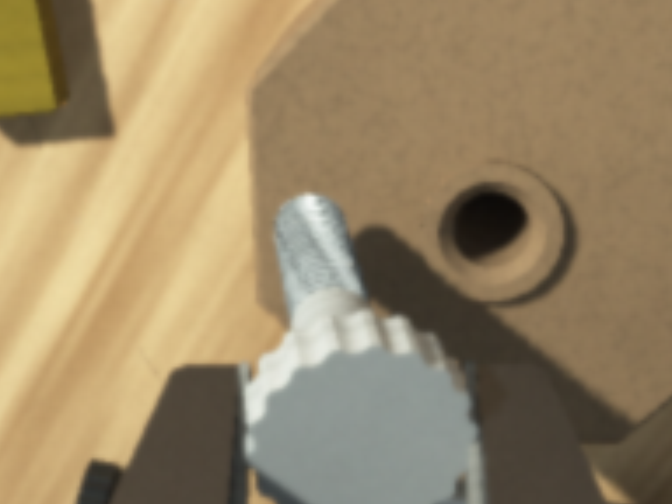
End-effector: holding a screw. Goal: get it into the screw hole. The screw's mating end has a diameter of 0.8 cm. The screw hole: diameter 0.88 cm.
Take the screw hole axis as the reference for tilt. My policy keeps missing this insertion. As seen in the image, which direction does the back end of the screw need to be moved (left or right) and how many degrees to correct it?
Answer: Left, 13 degrees
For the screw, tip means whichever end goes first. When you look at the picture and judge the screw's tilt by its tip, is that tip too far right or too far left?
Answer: The tip is too far left.
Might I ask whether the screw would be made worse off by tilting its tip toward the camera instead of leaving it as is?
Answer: Yes
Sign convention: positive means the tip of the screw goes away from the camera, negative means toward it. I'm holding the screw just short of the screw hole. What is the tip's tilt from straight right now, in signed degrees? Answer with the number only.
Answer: -7
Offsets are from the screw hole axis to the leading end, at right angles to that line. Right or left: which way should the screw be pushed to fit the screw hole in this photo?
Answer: It should be pushed to the right.
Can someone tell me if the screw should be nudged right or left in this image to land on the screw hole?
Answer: It should be nudged right.
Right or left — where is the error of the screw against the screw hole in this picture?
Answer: Left
